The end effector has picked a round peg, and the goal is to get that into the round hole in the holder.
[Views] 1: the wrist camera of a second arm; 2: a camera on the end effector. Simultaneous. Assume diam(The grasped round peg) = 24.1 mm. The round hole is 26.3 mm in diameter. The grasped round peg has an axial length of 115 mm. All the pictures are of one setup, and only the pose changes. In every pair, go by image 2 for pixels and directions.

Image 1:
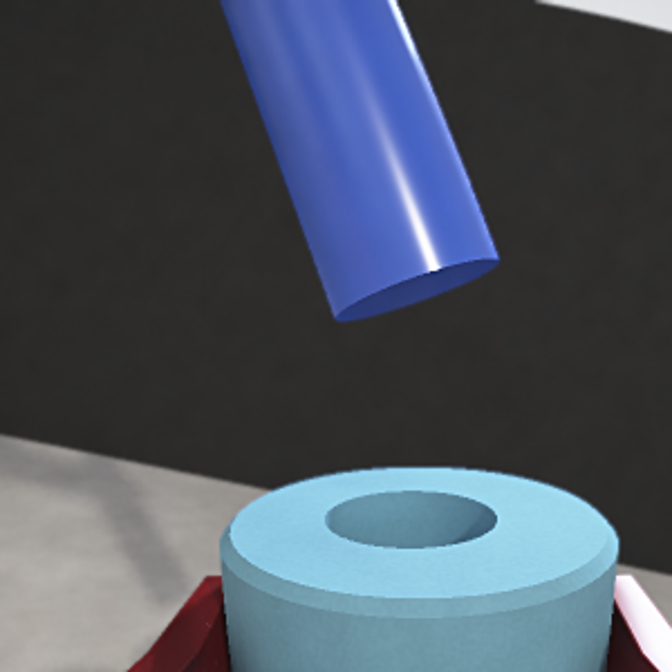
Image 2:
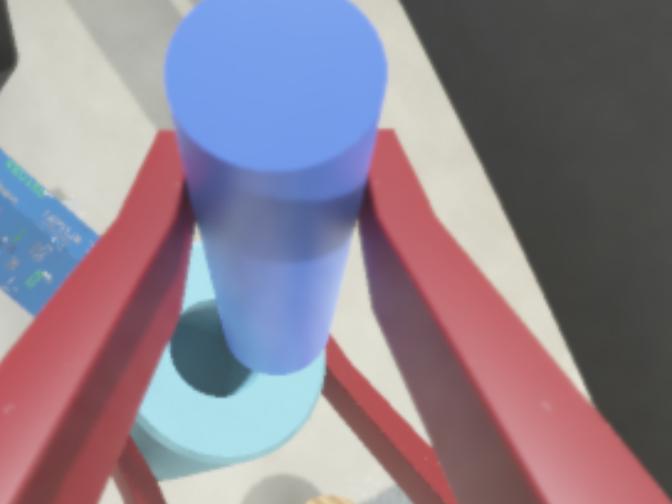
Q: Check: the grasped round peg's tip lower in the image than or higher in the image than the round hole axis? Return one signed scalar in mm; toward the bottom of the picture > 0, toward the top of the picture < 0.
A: 1

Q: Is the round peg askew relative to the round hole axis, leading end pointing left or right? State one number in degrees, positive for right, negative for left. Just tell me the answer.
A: 23
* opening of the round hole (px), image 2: [217, 347]
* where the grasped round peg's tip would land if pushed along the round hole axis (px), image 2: [225, 354]

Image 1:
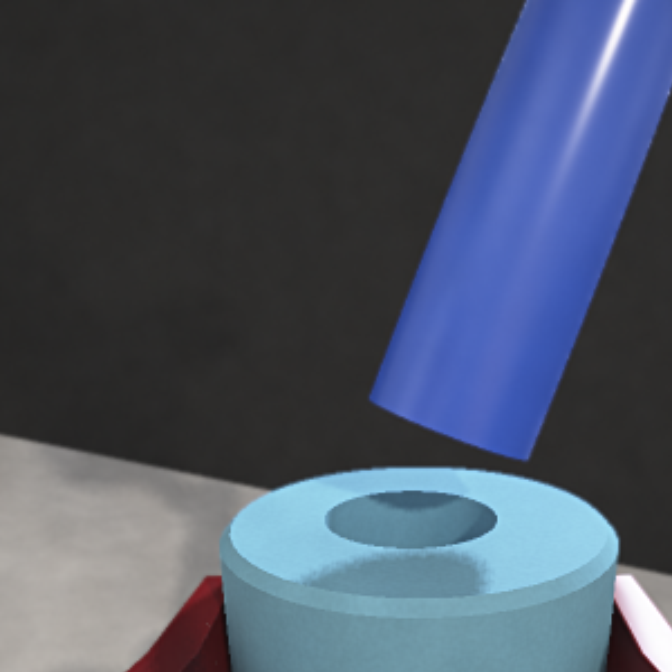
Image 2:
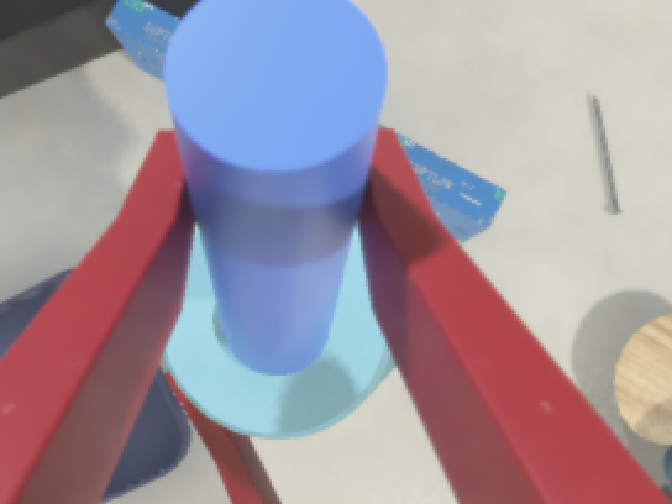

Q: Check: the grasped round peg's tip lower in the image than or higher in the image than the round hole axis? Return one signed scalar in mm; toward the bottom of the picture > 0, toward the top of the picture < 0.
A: 0

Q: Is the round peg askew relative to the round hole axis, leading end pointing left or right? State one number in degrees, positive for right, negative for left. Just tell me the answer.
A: -13
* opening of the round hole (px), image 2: [264, 319]
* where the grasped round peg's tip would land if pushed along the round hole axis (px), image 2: [291, 319]

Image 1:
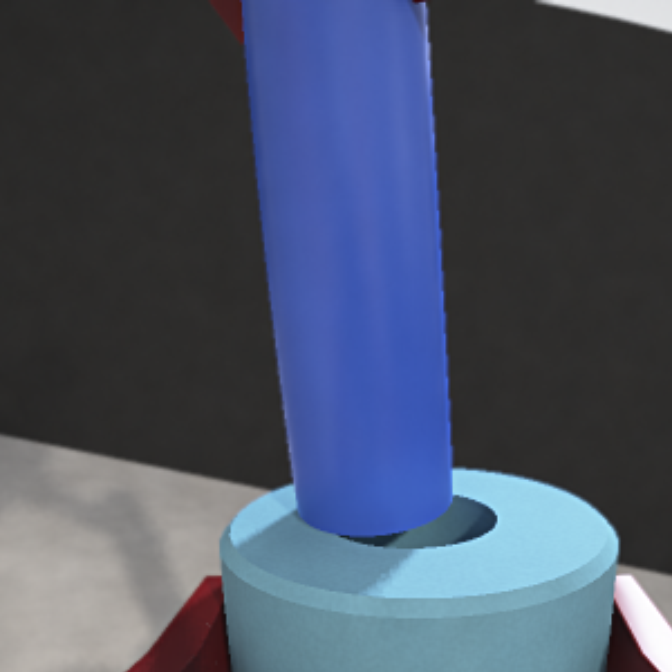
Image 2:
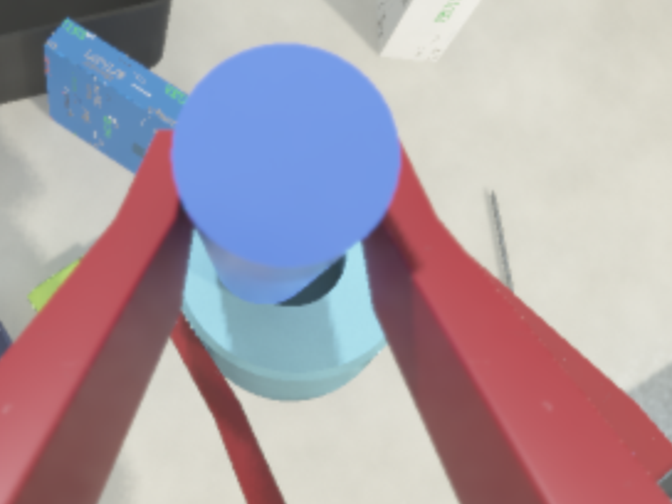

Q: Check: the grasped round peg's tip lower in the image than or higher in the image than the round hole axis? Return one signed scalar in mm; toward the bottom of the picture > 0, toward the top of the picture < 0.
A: 1

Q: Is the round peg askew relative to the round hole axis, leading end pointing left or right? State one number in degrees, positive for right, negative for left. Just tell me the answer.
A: -1
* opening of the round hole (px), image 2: [291, 251]
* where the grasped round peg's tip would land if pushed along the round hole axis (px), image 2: [264, 254]

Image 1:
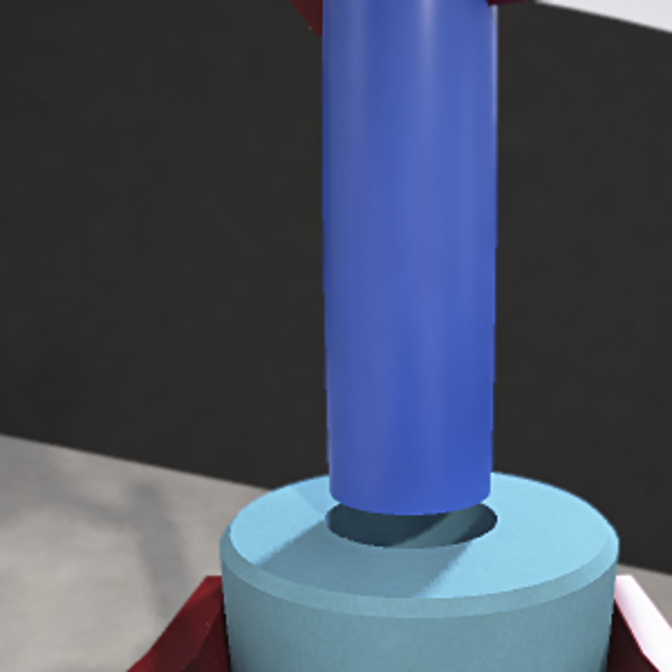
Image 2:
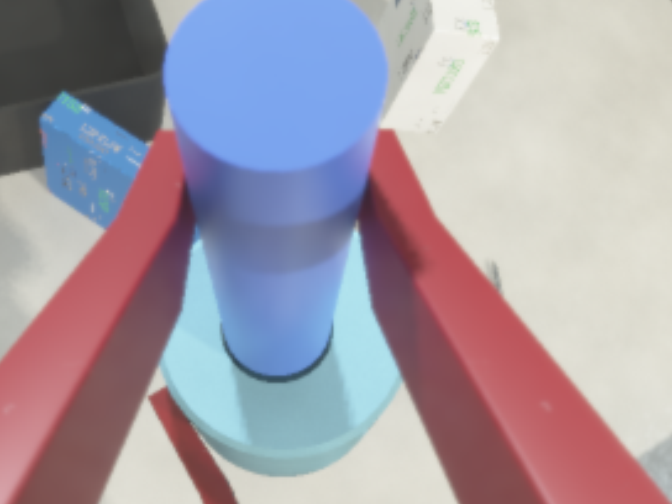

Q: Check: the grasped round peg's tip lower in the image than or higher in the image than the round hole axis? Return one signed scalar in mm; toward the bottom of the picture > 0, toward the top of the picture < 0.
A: 0

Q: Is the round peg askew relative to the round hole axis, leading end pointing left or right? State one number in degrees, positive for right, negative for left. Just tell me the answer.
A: 0
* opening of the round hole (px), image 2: [277, 327]
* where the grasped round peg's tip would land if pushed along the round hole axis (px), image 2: [276, 328]

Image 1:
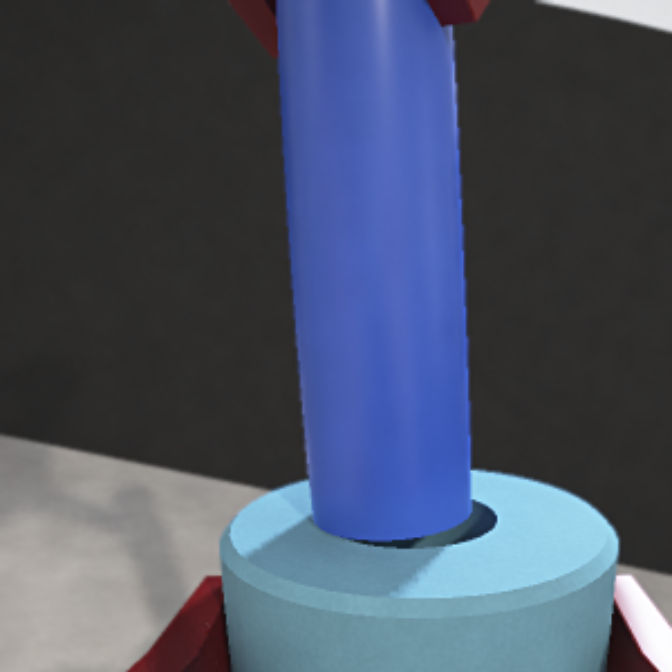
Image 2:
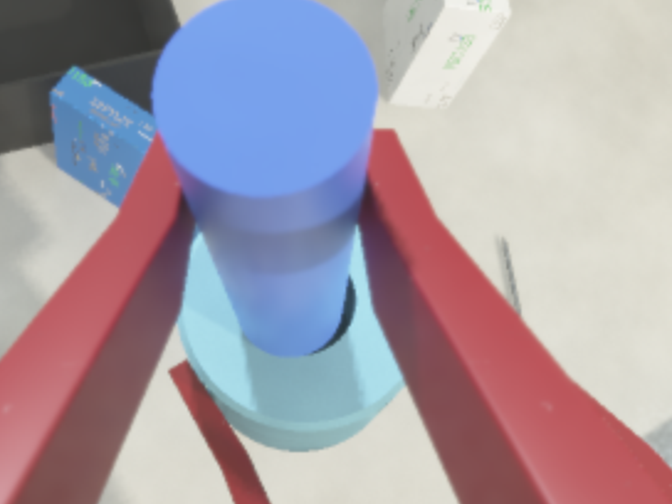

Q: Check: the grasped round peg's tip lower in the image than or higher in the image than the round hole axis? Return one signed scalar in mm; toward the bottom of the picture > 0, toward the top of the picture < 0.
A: 2

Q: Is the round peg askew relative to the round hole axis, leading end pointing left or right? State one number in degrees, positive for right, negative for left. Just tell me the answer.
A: 2
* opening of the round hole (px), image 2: [299, 299]
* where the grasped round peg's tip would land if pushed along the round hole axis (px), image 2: [289, 306]

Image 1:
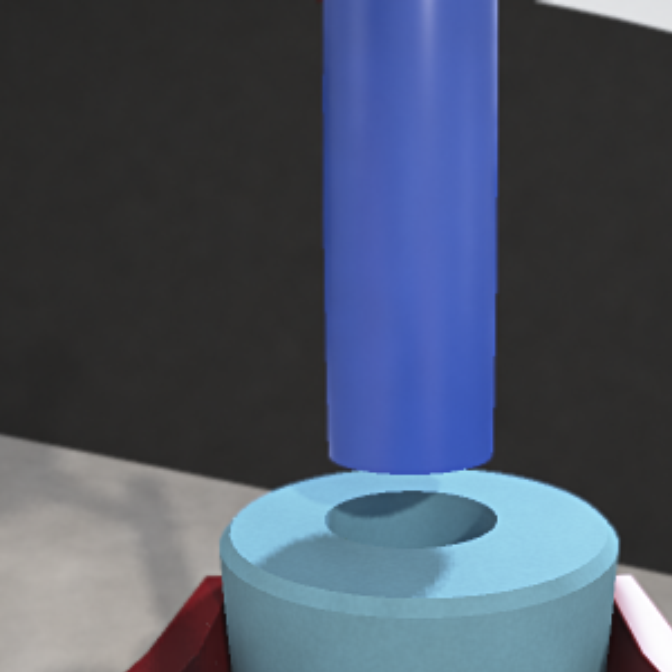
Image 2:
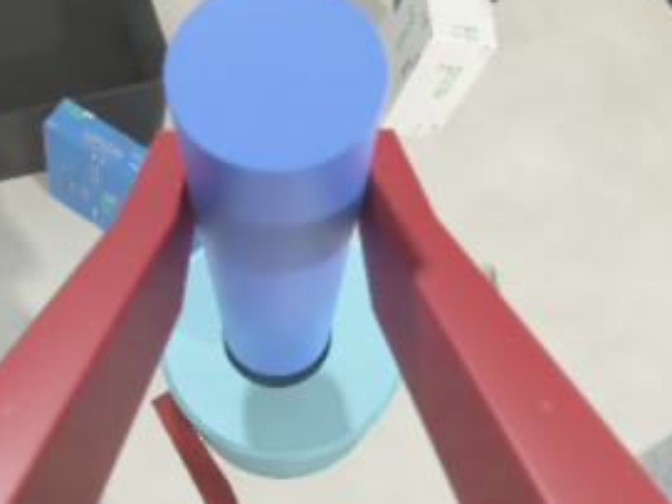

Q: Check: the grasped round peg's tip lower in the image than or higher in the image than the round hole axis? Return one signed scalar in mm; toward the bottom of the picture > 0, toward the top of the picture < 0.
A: 0

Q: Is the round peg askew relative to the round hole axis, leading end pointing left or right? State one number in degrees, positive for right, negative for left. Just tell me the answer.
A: 0
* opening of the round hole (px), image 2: [276, 333]
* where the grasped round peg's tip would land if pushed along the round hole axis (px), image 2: [276, 333]
